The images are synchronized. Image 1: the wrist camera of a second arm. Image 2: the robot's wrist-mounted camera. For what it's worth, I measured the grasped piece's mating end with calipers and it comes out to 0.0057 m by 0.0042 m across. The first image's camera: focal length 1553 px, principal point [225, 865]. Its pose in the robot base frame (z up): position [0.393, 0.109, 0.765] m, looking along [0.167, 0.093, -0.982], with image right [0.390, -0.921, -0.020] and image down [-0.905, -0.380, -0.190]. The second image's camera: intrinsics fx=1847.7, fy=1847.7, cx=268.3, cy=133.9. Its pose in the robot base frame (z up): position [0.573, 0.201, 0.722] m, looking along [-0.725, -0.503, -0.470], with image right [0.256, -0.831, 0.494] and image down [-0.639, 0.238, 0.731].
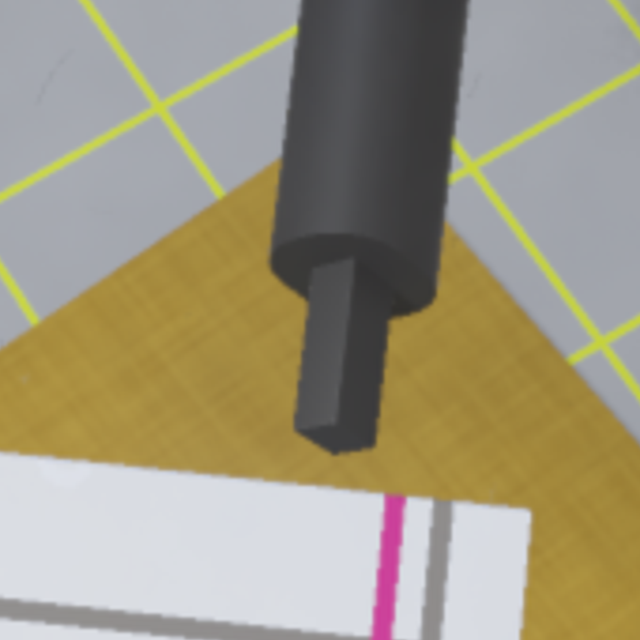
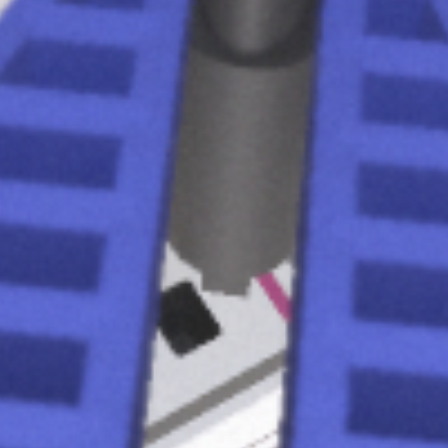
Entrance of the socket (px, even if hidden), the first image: [269, 527]
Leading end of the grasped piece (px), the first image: [334, 439]
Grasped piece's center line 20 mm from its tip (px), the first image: [362, 196]
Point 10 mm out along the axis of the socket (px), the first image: [282, 403]
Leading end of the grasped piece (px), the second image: [228, 266]
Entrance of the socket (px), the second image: [182, 317]
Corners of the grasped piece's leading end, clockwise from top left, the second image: [209, 234], [256, 241], [247, 299], [200, 292]
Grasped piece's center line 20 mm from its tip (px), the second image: [239, 160]
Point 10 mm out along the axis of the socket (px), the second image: [184, 273]
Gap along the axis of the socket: 7.3 mm
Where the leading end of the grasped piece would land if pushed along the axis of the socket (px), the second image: [226, 299]
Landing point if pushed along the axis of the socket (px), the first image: [325, 531]
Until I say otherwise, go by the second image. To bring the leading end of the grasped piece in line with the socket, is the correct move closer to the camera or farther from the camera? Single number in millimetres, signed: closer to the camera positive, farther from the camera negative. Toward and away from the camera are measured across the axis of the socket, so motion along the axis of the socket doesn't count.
2.0
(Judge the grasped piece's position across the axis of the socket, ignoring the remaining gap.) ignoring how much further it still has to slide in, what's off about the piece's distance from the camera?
it's too far
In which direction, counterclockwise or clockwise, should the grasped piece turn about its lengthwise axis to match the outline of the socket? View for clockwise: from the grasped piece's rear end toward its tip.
Counterclockwise
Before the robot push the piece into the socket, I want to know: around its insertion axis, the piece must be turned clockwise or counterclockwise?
Counterclockwise
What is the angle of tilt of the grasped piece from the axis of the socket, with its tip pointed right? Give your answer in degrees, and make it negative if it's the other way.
-1
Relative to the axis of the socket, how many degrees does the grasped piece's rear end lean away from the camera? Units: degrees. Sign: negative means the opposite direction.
1
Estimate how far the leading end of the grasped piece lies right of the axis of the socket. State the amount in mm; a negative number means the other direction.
3.9
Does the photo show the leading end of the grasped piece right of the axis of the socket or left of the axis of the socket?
Right
